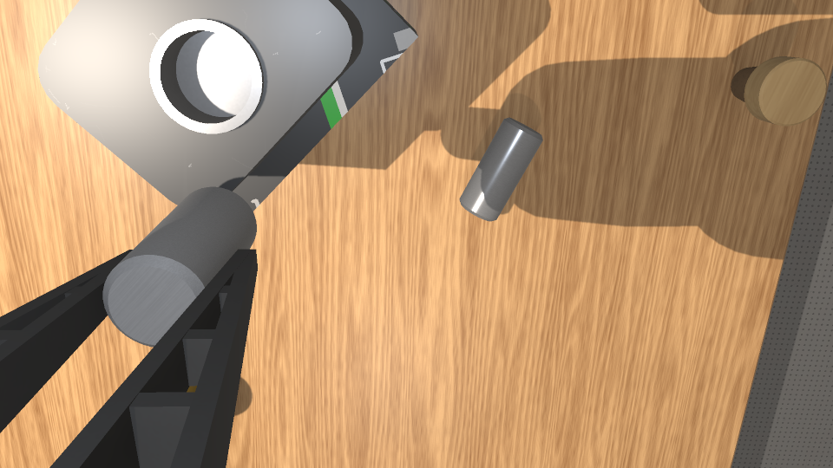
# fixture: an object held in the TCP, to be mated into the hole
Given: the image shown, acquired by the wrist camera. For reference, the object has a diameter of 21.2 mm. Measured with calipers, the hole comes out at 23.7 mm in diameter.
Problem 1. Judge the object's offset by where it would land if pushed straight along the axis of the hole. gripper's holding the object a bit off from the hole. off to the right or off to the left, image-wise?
to the right
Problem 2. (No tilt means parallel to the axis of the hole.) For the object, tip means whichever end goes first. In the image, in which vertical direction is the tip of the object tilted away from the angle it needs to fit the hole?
Up
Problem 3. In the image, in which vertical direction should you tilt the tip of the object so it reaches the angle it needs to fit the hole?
Down
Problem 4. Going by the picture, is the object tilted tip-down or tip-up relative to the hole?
tip-up
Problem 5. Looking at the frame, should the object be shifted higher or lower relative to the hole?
Higher
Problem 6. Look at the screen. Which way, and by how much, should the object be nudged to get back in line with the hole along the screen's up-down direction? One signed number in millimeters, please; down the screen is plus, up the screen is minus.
-37 mm
